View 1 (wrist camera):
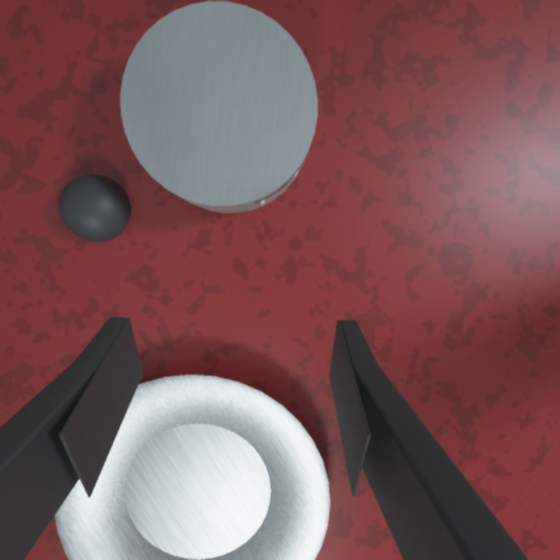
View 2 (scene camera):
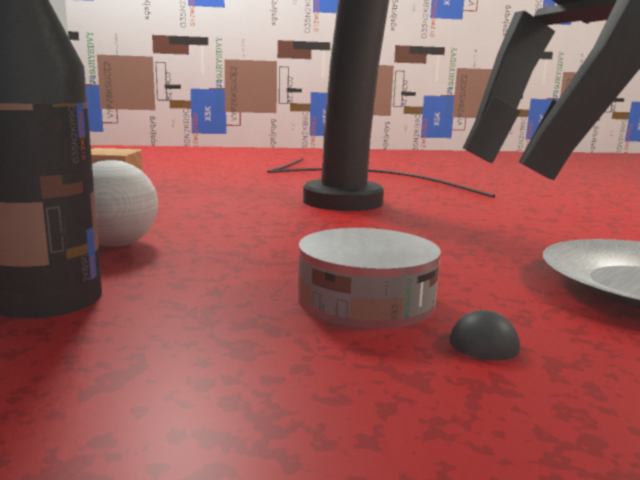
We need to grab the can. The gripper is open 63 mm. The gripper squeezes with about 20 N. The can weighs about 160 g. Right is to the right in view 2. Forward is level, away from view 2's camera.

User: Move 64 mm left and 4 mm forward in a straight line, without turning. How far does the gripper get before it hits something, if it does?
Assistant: All the way
